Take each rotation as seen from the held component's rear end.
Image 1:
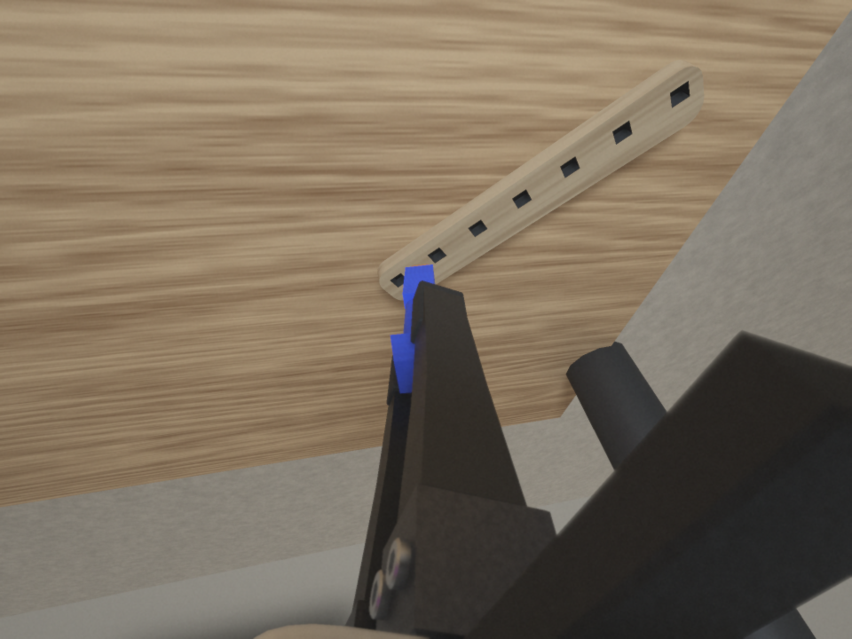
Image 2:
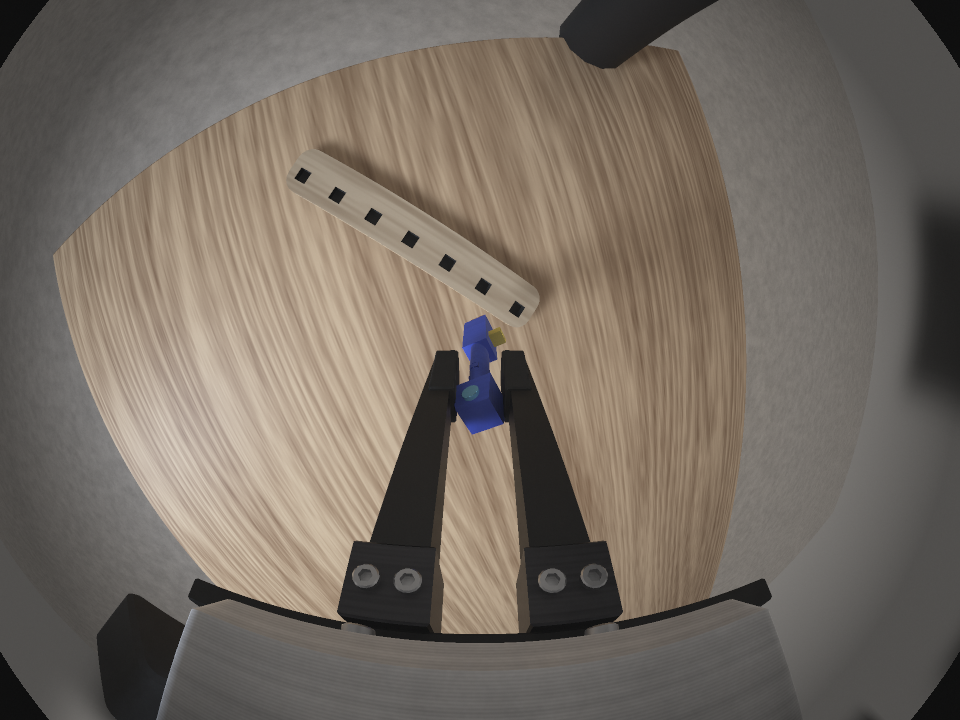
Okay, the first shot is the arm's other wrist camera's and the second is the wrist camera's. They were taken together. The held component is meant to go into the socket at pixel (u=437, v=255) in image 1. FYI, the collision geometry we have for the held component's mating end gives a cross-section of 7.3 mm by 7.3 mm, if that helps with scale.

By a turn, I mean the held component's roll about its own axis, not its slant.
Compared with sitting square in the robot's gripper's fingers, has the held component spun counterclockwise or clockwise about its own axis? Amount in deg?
25° counterclockwise

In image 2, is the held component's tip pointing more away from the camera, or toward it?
away
